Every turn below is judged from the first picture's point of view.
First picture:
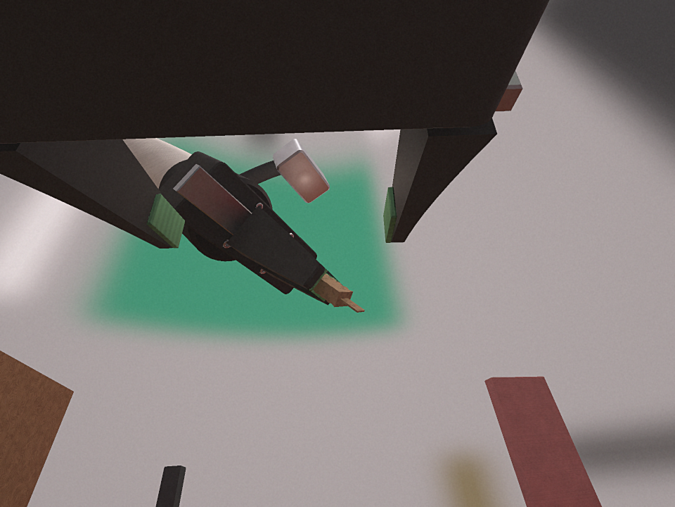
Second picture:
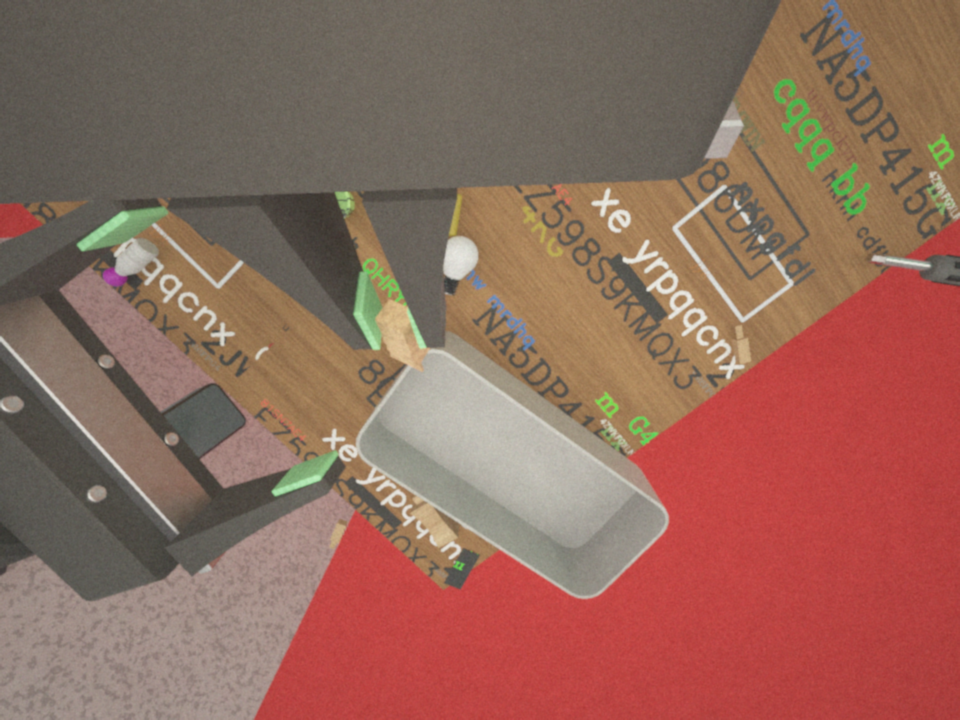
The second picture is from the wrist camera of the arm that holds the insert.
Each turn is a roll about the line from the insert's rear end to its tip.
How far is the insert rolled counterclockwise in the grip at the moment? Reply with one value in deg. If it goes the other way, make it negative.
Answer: +28
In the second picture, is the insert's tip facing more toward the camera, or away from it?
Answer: Away
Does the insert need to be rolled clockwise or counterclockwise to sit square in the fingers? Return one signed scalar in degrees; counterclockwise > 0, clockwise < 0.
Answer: -28
